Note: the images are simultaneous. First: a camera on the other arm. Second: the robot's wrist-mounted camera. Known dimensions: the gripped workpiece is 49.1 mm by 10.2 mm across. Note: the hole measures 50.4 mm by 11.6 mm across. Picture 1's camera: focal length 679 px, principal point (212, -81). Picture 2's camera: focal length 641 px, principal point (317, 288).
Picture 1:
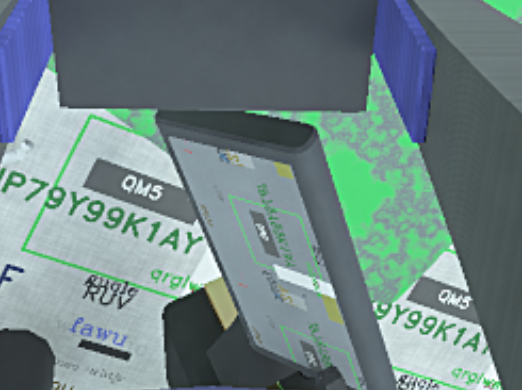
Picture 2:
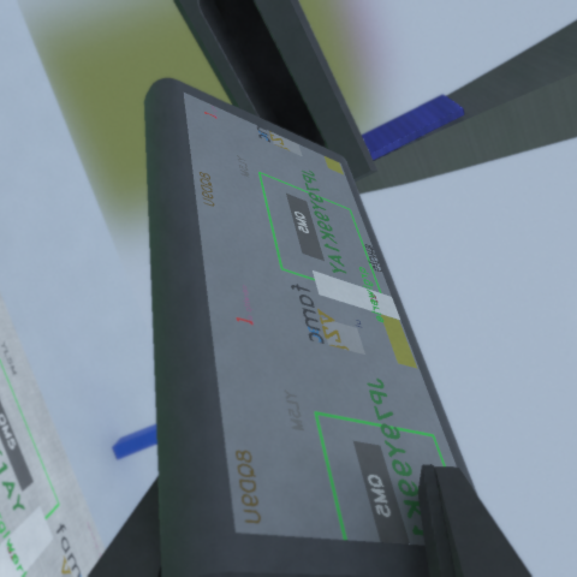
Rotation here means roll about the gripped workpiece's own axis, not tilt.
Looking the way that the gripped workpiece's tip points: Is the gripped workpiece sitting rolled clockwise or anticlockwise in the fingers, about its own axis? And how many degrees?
clockwise, 33.4°
